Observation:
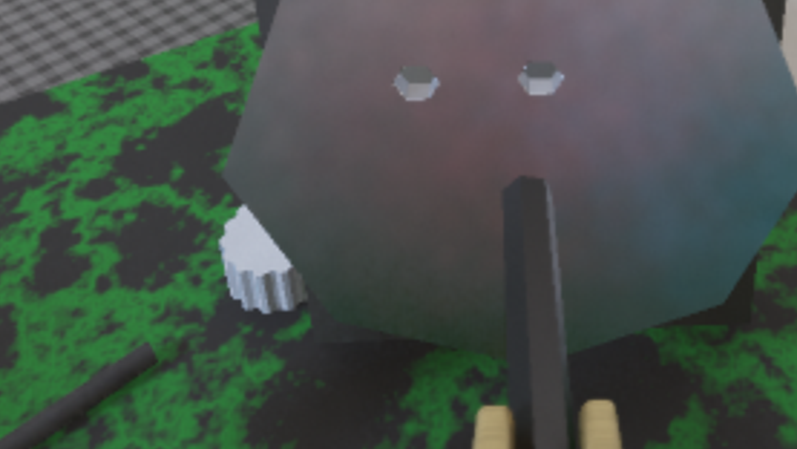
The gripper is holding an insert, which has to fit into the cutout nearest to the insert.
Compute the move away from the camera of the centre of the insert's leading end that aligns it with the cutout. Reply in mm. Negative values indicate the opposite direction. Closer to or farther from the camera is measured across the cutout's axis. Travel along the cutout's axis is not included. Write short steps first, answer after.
Leading end at (527, 193), cutout at (540, 78)
Gap along the axis ≈ 28.5 mm
Pushed straight in, it lands at (526, 68)
Its miss has a component of 10.2 px towards the camera
Scale that way ≈ 4.64 px/mm
Offset = 10.2 / 4.64 = 2.2 mm
Final answer: 2.2

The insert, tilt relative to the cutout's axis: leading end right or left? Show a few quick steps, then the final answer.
Leading end at (527, 193)
30 mm back along its center line: (539, 391)
If it were straight, that would be at (528, 392)
The difference has a component of 10.9 px right
At about 8.7 px/mm, that's 10.9 / 8.7 = 1.3 mm
Its tail end leans asin(1.3 / 30) = 2° that way, so its leading end points left
Final answer: Left

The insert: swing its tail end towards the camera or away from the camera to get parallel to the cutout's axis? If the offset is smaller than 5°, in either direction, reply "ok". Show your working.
If it were straight, the insert would be seen about 45° from end-on
It's seen about 45° from end-on
Its tail end leans 45 - 45 = 0°
Final answer: ok

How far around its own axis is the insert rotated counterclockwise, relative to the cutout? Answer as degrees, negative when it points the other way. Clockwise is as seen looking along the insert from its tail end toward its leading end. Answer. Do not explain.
-15
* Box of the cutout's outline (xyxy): [519, 62, 561, 94]
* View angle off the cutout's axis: 39°
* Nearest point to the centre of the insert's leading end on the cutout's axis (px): (544, 204)
